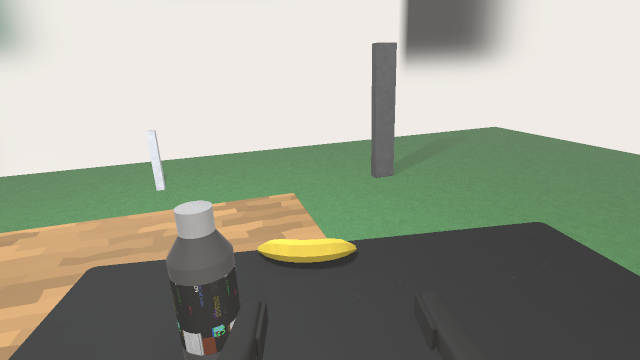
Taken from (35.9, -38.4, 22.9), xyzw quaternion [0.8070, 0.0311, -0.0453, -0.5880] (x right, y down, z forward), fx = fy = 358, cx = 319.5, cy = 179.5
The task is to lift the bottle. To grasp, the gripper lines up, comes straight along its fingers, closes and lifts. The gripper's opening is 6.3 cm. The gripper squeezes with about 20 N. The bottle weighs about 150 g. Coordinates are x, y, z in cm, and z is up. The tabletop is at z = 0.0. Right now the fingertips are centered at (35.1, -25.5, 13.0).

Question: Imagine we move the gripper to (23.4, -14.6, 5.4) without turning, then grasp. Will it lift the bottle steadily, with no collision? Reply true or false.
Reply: true

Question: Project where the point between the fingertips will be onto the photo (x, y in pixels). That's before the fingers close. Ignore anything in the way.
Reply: (206, 295)
